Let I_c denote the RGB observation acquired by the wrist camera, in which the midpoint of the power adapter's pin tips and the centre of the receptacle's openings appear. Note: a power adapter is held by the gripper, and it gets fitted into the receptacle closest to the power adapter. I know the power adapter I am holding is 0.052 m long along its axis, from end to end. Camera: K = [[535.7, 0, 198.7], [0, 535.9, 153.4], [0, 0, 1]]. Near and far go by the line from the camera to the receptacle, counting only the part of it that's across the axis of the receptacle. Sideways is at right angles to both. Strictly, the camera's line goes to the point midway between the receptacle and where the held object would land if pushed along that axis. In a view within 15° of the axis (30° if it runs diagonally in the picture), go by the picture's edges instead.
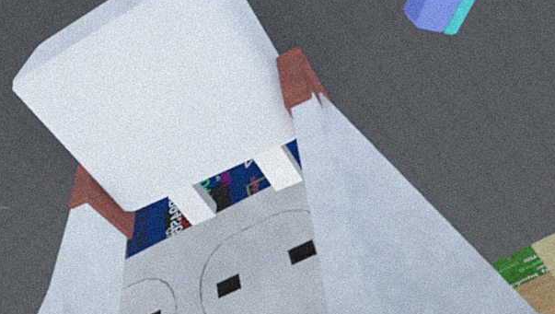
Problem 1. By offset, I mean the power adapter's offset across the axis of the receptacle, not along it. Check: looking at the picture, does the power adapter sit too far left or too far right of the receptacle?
Too far right
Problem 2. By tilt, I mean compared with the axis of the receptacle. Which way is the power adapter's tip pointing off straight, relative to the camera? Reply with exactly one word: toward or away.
toward
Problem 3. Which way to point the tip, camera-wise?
Away from the camera.
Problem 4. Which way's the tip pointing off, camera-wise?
Toward the camera.
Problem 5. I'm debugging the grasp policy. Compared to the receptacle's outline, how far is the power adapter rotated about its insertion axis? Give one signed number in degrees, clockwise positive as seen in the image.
6.4°
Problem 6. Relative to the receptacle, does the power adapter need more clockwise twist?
No.
